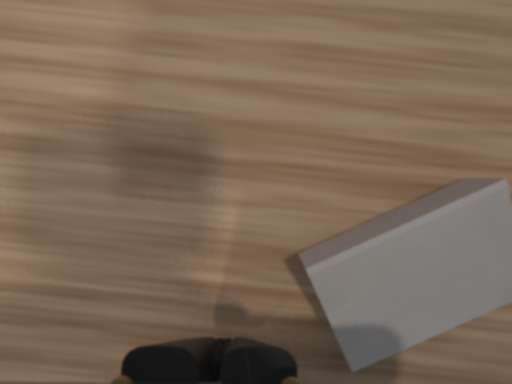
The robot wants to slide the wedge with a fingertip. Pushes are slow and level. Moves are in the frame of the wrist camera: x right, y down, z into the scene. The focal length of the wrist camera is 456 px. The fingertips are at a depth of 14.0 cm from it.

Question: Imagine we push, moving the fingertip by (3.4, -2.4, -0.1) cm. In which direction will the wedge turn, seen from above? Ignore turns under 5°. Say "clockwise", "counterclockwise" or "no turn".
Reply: clockwise
